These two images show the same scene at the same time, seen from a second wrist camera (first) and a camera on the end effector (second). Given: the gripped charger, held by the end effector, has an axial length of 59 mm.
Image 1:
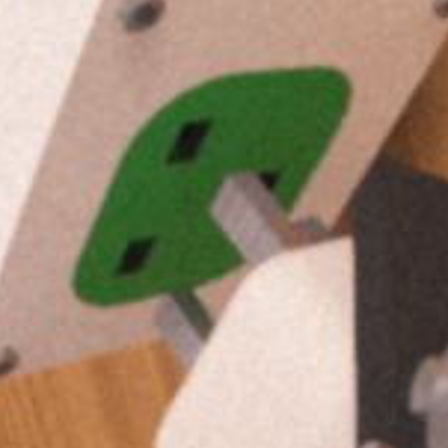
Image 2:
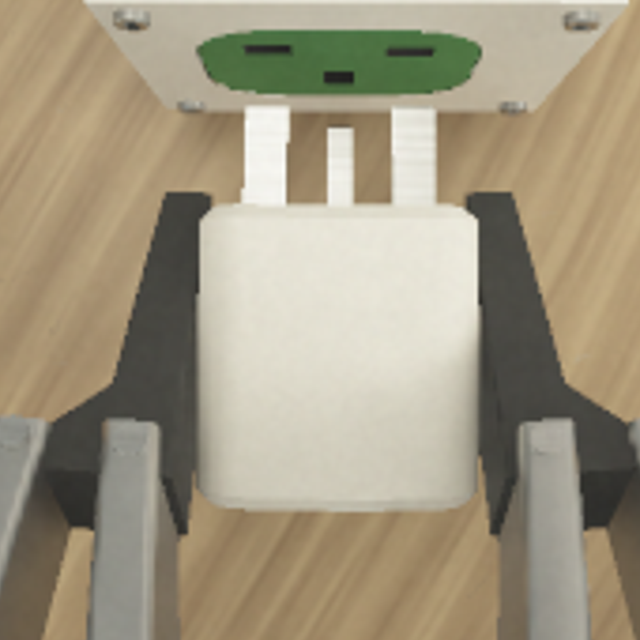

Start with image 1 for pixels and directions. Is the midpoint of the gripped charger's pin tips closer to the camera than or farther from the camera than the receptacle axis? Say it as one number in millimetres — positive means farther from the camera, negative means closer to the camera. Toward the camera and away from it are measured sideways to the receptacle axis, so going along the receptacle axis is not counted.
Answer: 0.3
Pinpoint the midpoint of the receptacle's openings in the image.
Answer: [214, 192]
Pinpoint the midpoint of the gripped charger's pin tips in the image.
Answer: [251, 236]
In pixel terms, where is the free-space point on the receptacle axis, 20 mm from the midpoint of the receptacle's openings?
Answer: [293, 296]
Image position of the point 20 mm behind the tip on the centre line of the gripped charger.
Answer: [334, 344]
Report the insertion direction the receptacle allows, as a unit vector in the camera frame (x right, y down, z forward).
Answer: [-0.58, -0.67, 0.47]
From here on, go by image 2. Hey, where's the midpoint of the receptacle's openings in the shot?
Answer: [339, 67]
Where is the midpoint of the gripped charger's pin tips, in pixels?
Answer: [339, 120]
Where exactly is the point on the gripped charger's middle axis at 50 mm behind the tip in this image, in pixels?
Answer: [337, 432]
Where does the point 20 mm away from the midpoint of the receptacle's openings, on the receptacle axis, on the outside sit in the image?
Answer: [339, 188]
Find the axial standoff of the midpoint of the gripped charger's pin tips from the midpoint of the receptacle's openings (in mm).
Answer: 8.9 mm
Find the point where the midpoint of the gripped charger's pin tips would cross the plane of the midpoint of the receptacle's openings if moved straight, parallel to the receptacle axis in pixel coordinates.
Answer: [339, 68]
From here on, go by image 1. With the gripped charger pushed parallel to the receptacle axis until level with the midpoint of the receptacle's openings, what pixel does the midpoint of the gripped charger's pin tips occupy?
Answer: [217, 191]
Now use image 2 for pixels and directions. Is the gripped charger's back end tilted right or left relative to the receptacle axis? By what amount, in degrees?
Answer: 0°
